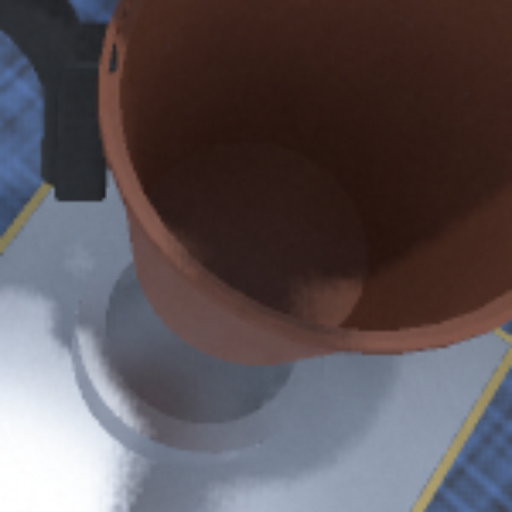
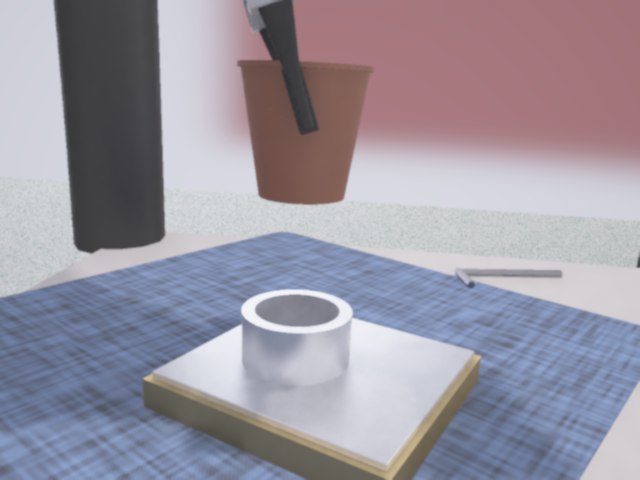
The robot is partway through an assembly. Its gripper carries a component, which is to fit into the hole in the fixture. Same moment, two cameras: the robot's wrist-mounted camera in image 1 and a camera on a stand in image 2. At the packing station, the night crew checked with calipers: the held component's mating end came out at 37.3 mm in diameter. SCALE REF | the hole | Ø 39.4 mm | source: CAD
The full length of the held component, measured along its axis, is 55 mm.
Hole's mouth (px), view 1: (202, 326)
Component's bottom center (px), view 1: (251, 247)
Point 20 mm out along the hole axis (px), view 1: (219, 301)
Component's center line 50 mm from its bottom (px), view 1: (345, 114)
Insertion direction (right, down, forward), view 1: [0.02, 0.31, 0.95]
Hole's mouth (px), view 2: (297, 309)
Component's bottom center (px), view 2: (301, 196)
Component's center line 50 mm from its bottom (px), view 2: (305, 76)
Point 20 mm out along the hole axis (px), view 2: (298, 268)
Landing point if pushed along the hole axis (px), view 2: (297, 310)
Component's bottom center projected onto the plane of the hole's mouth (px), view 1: (198, 326)
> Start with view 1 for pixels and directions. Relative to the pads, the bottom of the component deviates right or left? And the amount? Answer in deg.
0°
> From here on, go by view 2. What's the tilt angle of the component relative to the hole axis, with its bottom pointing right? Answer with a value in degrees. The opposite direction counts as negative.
0
